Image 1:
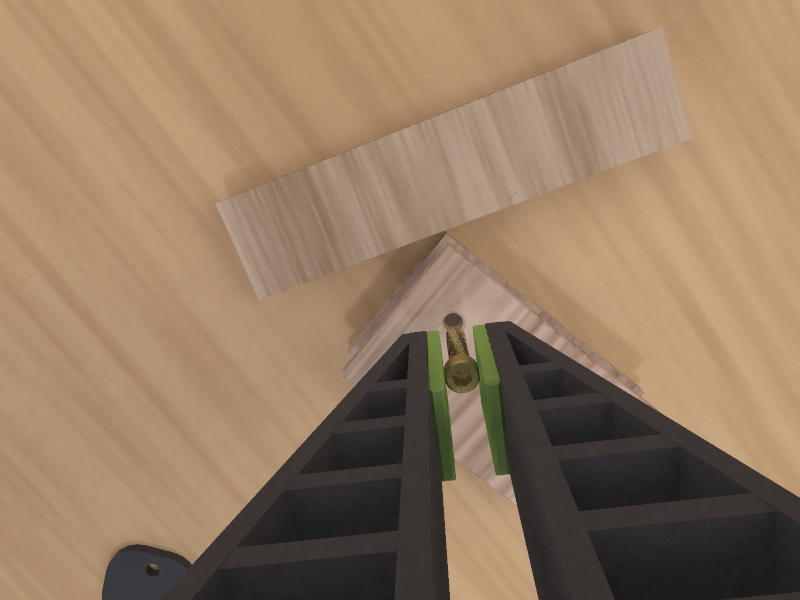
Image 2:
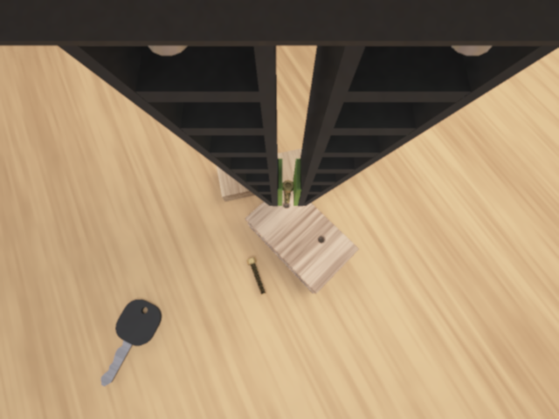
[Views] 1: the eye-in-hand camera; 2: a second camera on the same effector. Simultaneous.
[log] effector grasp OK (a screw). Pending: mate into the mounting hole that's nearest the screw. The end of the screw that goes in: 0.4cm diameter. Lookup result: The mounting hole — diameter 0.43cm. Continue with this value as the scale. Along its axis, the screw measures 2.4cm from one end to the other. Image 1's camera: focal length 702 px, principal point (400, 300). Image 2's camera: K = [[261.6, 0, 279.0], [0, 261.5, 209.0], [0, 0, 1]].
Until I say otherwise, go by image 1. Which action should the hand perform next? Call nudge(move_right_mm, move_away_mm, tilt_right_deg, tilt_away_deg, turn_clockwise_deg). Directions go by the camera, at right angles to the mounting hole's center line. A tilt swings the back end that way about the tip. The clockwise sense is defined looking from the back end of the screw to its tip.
nudge(-0.1, 0.0, 0, 0, 0)
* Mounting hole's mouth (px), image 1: (453, 323)
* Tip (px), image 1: (455, 334)
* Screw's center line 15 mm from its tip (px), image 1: (459, 359)
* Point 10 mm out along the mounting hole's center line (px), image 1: (455, 337)
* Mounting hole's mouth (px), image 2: (286, 204)
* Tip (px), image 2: (286, 200)
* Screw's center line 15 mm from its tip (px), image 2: (287, 191)
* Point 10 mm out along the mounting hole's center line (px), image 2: (286, 199)
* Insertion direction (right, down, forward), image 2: [0.00, 0.30, 0.95]
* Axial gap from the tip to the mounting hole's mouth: 8.0 mm
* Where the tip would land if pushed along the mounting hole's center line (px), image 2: (286, 204)
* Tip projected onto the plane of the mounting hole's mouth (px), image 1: (453, 323)
